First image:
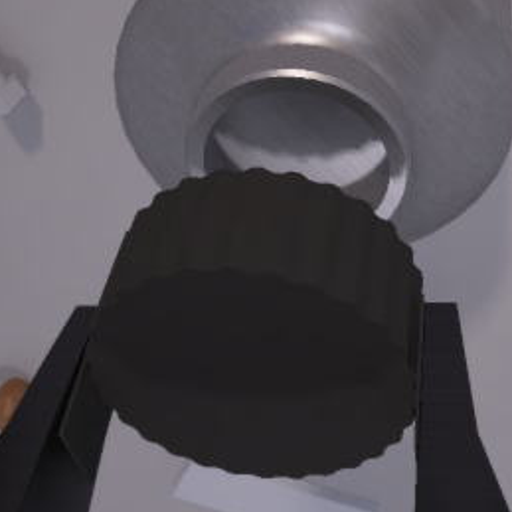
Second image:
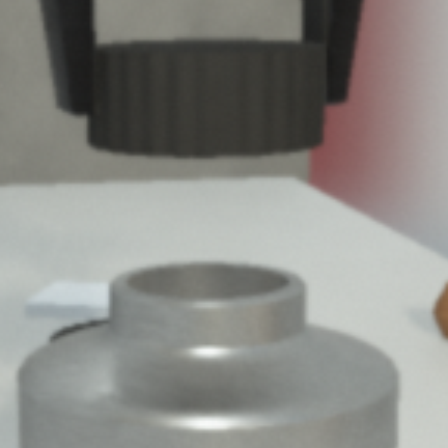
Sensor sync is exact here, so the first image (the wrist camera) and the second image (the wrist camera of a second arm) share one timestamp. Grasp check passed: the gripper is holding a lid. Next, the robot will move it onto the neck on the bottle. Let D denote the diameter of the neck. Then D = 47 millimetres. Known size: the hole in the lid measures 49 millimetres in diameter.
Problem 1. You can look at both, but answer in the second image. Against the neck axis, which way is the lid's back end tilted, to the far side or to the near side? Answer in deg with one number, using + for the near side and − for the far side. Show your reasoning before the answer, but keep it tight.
If it were straight, the lid would be seen about 83° from end-on
It's seen about 83° from end-on
Its back end leans 83 - 83 = 0°
So: 0
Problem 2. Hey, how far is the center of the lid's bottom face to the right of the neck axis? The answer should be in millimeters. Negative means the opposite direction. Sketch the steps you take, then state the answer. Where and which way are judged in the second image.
Leading end at (205, 142), neck at (207, 280)
Gap along the axis ≈ 32.6 mm
Pushed straight on, it lands at (206, 279)
Its miss has a component of 1.6 px left
Scale that way ≈ 4.22 px/mm
Offset = 1.6 / 4.22 = 0.4 mm
So: -0.4
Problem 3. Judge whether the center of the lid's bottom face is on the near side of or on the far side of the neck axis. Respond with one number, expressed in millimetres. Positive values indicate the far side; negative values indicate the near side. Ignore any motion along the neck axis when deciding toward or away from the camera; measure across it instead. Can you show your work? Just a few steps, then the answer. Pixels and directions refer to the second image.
The second image: leading end at (205, 142), neck at (207, 280)
The first image: leading end at (269, 289), neck at (295, 170)
Let g be the gap along the axis, d the offset away from the second image's camera, and s the offset to the right in the second image
s ≈ -0.4 mm
In the second image it looks 32.1 mm out along the axis: 0.98 g + 0.21 d = 32.1
In the first image it looks 21.5 mm out along the axis: 0.64 g + 0.77 d - 0.01 s = 21.5
Solving: g = 32.6 mm, d = 0.8 mm
So: 0.8
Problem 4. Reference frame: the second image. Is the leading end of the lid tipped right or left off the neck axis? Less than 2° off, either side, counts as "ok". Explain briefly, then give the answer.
Leading end at (205, 142)
20 mm back along its center line: (205, 54)
If it were straight, that would be at (205, 54)
The difference has a component of 0.3 px left
At about 4.38 px/mm, that's 0.3 / 4.38 = 0.1 mm
Its back end leans asin(0.1 / 20) = 0° that way
So: ok
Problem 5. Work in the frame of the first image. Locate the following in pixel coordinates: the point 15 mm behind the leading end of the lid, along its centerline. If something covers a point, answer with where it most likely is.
(255, 355)
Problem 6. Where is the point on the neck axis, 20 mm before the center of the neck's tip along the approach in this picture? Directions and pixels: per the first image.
(279, 237)
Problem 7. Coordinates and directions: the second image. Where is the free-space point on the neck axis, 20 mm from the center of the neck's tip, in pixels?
(207, 196)
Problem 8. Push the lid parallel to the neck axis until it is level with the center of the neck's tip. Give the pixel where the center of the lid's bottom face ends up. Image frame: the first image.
(296, 173)
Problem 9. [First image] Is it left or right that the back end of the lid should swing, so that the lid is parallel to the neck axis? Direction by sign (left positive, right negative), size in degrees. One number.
0
